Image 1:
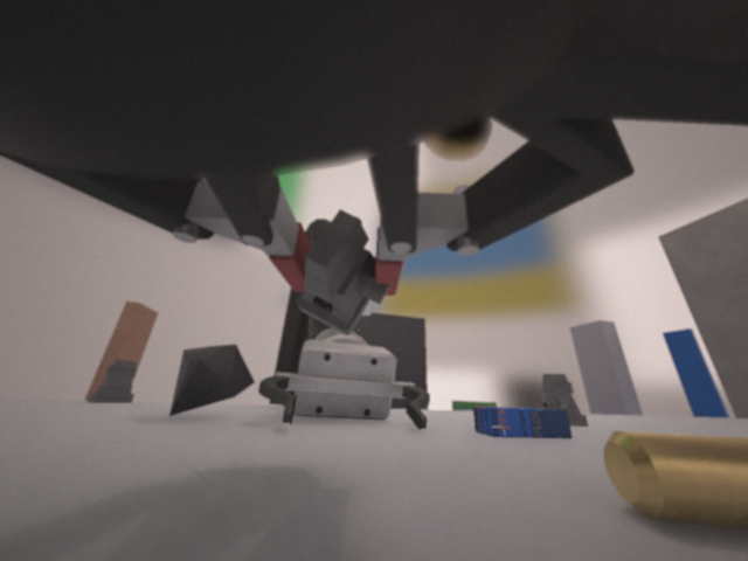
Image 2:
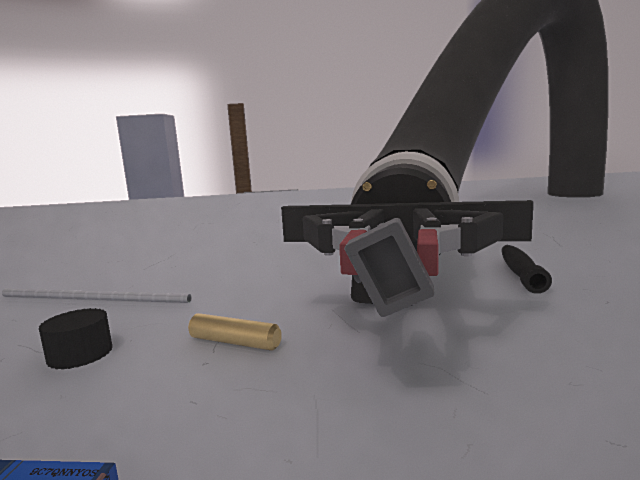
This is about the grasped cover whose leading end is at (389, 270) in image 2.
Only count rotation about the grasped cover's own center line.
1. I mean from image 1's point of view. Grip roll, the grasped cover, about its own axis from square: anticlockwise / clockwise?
Clockwise
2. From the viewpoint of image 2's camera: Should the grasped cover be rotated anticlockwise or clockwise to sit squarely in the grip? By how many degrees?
26° clockwise
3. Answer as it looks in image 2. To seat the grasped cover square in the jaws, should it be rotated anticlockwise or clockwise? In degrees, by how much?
26° clockwise
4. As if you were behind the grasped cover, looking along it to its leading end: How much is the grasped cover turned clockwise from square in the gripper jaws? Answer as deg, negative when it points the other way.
+26
